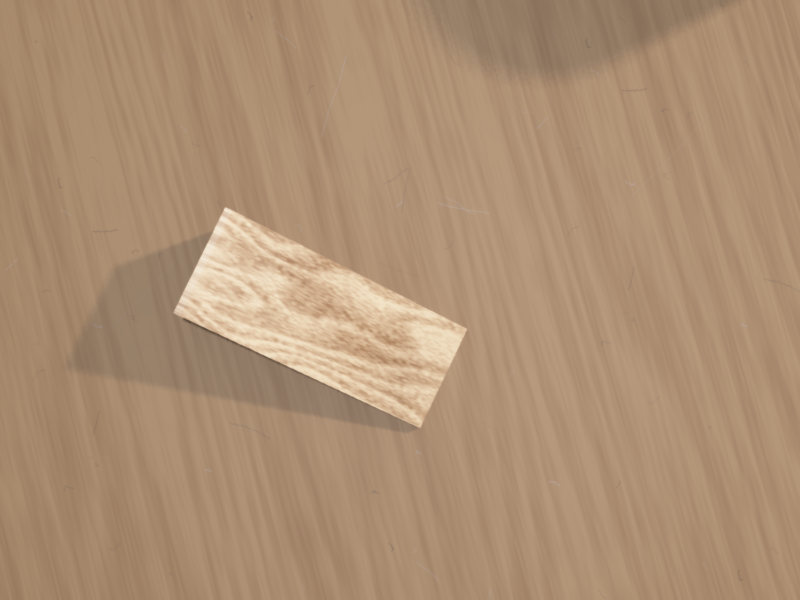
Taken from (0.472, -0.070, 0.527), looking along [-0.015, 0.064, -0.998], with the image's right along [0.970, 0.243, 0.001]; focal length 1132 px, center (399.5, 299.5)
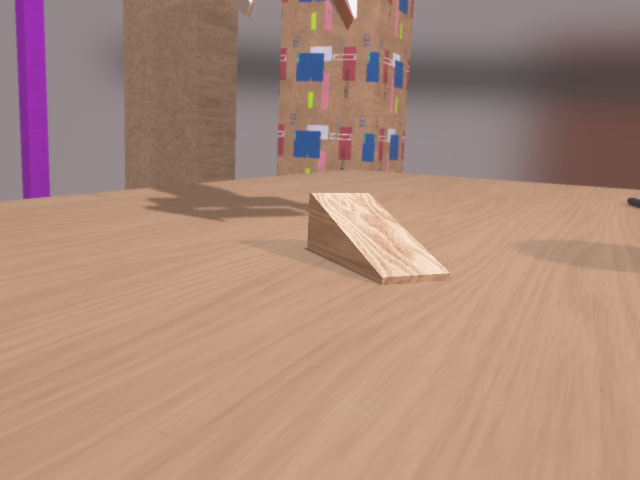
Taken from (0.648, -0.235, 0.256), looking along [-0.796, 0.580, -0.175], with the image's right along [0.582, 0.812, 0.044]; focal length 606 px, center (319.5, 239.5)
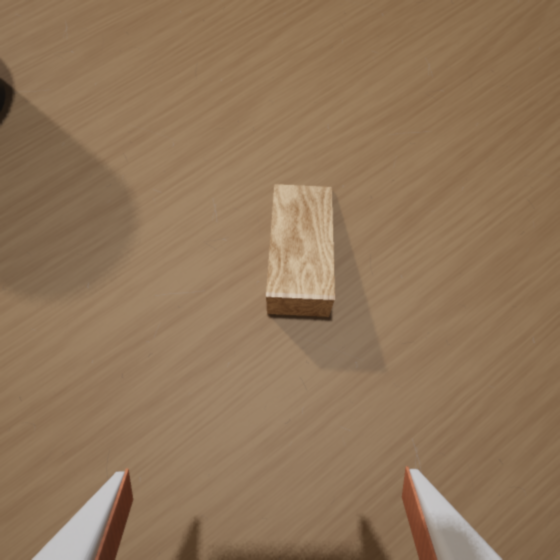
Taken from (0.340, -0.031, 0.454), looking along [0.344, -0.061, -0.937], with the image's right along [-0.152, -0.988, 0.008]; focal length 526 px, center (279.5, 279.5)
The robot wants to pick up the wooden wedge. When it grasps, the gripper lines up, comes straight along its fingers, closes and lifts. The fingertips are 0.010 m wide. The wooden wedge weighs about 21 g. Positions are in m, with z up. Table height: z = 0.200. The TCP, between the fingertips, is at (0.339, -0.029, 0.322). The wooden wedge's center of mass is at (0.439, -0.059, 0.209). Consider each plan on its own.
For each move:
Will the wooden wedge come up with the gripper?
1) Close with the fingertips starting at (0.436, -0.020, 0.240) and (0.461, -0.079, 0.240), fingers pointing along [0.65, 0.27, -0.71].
No.
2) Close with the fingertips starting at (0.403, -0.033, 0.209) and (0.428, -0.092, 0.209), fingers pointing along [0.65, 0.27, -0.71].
No.
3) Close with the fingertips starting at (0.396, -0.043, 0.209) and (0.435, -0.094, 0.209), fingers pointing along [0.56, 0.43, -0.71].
No.
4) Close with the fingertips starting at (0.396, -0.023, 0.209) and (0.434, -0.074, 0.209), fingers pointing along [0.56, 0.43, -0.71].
No.
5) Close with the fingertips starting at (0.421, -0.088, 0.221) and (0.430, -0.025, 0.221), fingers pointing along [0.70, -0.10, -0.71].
Yes.
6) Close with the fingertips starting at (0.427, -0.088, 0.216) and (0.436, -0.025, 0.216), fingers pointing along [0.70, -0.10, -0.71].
Yes.
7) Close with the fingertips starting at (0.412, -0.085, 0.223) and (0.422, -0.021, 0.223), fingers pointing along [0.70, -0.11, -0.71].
Yes.
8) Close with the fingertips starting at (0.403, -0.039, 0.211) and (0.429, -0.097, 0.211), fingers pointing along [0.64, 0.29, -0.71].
No.
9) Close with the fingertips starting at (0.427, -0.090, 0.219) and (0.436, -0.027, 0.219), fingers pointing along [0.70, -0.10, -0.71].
Yes.
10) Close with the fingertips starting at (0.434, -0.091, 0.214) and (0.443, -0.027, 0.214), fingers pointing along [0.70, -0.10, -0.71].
Yes.
